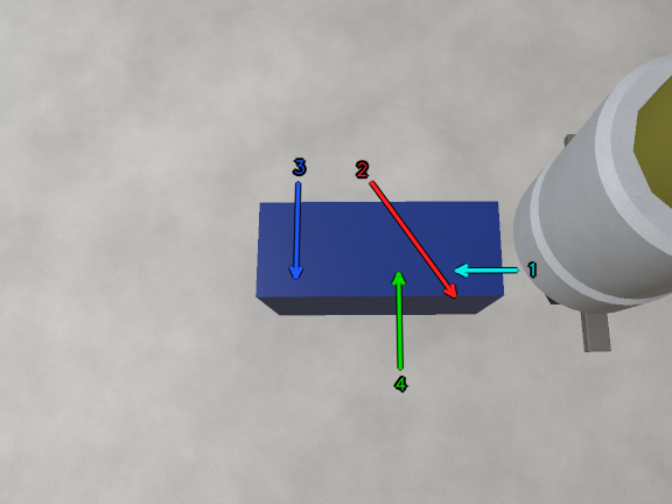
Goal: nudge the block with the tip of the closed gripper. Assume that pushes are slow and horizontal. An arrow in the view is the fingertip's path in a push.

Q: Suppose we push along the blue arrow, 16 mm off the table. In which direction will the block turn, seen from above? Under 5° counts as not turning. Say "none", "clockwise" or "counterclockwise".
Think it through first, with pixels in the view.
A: The push goes from (298, 183) to (295, 277).
In the view, it goes mostly down.
The center of mass is at (378, 263). Projected to the push's height, it's at (377, 270).
The push's line passes left of the center of mass.
Pushing down, left of the center of mass, turns it counterclockwise.
Answer: counterclockwise
